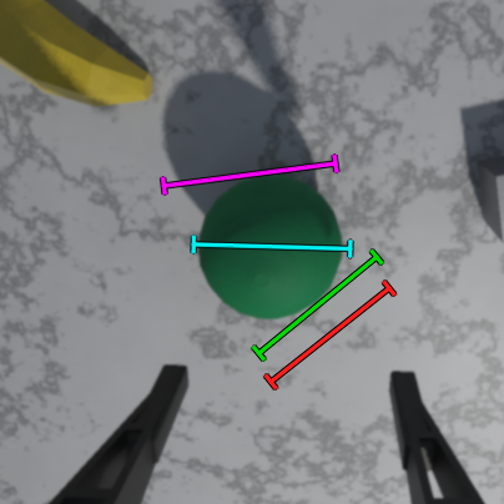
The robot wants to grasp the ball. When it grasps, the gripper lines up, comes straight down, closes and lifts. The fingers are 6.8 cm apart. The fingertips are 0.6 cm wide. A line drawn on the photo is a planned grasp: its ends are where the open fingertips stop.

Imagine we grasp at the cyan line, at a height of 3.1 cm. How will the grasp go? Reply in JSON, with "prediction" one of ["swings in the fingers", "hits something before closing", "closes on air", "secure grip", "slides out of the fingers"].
{"prediction": "secure grip"}
